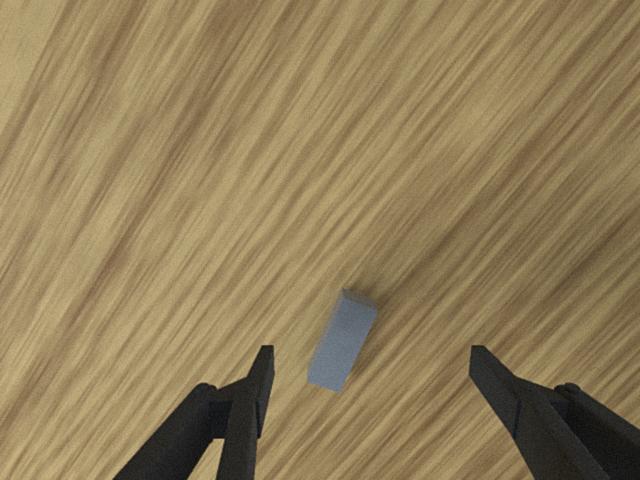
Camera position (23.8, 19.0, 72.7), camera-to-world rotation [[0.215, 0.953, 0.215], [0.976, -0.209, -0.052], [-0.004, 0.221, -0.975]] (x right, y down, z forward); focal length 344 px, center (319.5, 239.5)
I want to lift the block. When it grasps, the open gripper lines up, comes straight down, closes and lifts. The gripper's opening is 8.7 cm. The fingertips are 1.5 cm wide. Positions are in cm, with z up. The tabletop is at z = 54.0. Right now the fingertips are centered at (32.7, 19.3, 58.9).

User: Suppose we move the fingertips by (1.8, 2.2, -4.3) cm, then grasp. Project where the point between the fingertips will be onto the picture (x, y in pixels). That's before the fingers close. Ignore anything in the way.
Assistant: (403, 338)

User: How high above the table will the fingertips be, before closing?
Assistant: 0.6 cm

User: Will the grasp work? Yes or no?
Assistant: No

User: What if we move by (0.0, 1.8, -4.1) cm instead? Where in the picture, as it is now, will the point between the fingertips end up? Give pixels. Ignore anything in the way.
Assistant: (393, 312)

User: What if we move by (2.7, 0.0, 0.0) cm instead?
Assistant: (382, 411)

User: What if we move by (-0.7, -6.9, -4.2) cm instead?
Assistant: (239, 331)

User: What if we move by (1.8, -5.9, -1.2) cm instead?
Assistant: (259, 401)

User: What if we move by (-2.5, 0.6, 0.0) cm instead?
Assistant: (375, 305)

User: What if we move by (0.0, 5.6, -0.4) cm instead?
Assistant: (494, 331)

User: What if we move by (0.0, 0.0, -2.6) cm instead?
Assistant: (364, 332)

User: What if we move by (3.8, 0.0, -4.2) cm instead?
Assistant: (373, 376)
